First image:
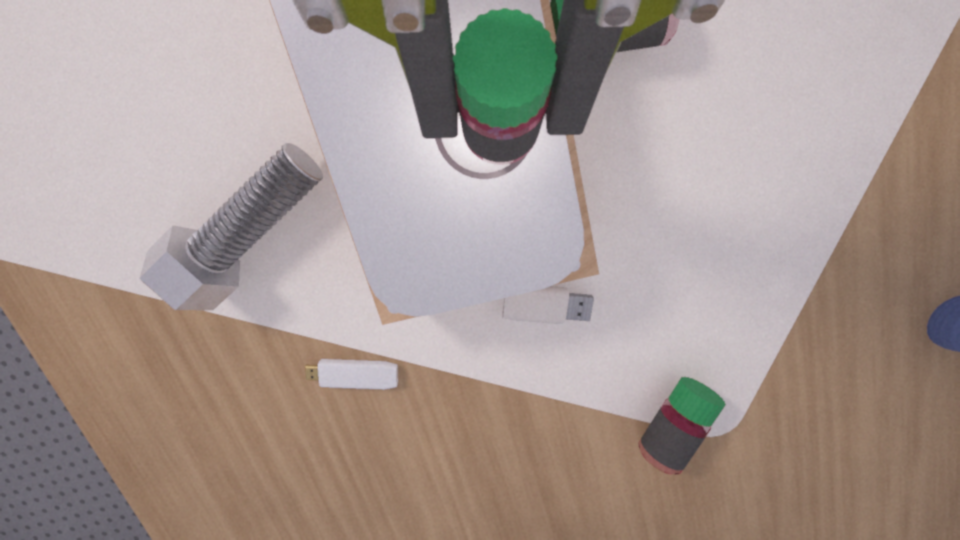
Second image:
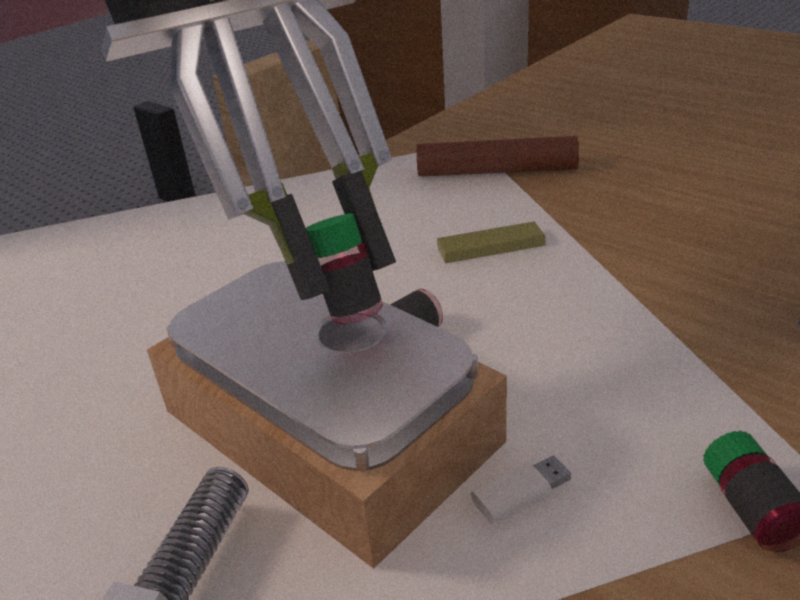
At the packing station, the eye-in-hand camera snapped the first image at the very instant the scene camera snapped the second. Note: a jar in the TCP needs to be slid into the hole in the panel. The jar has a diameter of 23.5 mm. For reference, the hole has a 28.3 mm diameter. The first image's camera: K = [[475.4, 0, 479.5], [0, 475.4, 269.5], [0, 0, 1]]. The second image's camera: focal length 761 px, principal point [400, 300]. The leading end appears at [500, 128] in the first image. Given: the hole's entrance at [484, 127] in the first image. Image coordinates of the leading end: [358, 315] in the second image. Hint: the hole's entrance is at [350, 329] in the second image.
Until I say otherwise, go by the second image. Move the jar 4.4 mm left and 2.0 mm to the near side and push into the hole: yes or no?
No. Swing the jar's back end 10° right and 19° to the near side, pivoting on its leading end. Then make that move, and guide it straight in.
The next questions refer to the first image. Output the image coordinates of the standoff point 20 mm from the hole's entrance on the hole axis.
[484, 130]
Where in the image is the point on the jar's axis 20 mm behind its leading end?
[502, 102]
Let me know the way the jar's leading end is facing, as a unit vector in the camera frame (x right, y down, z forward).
[0.02, 0.06, 1.00]
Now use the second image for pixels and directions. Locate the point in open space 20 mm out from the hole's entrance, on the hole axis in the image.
[345, 292]
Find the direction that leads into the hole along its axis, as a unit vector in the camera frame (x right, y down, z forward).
[0.07, 0.82, 0.57]
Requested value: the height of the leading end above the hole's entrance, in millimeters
5.5 mm
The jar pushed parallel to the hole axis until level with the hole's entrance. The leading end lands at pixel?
[360, 325]
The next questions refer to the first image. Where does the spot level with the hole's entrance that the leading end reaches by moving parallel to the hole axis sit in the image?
[499, 128]
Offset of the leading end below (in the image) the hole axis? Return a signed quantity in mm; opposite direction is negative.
0.1
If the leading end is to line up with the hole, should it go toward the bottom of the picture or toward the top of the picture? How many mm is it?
up, 0.1 mm
